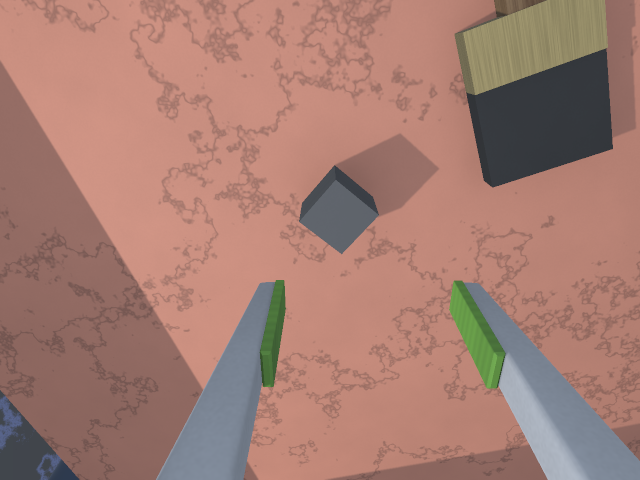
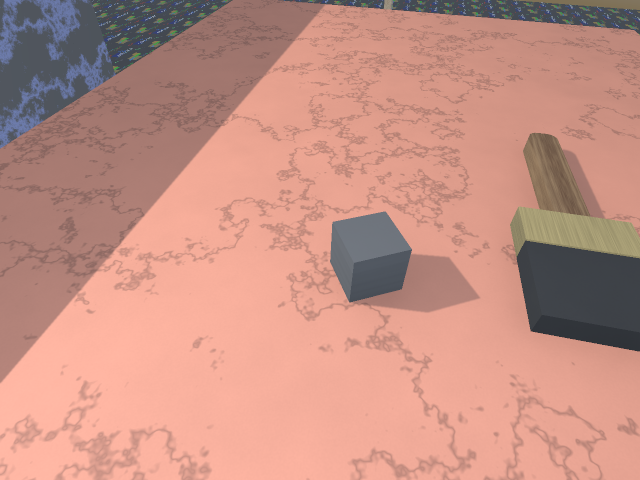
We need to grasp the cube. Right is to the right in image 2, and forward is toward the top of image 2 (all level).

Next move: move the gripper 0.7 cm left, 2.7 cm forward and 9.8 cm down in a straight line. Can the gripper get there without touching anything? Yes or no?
Yes
